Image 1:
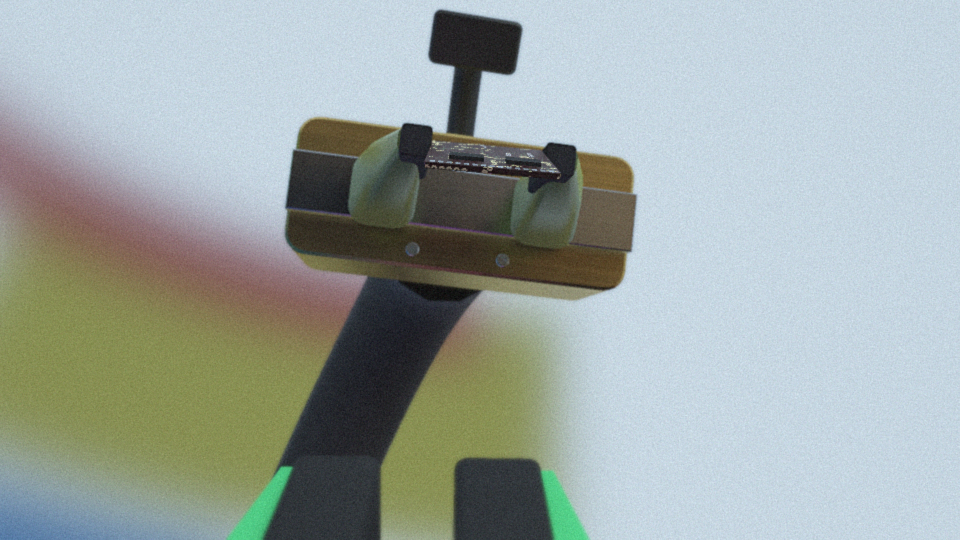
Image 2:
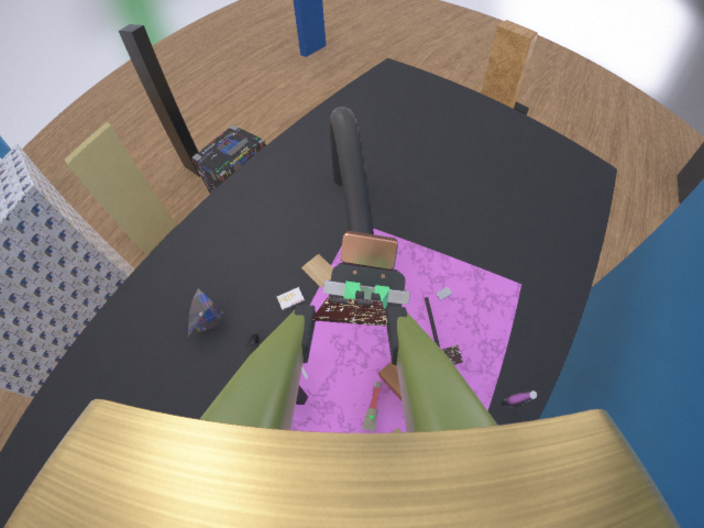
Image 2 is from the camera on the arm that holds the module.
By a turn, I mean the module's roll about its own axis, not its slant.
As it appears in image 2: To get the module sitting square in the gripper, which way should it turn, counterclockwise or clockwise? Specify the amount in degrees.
3 deg counterclockwise

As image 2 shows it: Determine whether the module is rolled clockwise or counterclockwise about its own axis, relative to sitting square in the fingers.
Clockwise
